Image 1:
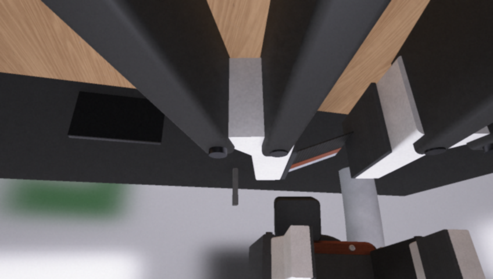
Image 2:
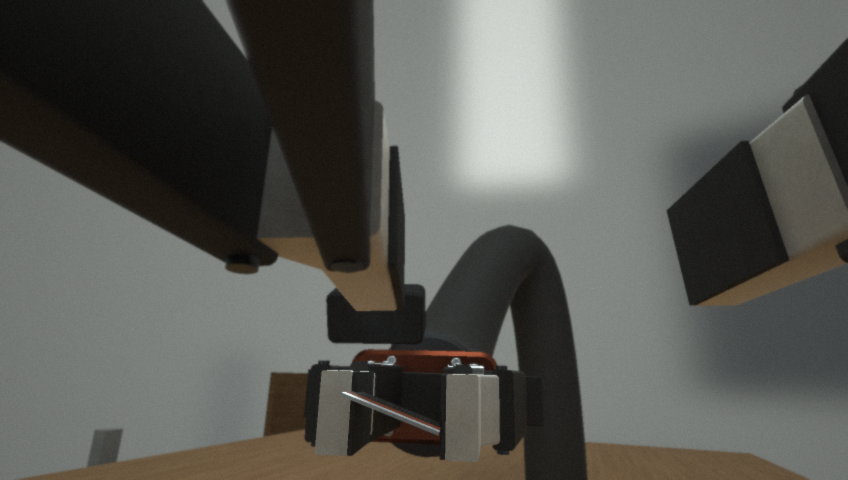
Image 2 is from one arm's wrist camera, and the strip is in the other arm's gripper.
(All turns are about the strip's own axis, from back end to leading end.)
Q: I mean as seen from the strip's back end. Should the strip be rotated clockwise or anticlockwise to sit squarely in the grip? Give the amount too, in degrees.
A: clockwise, 19°
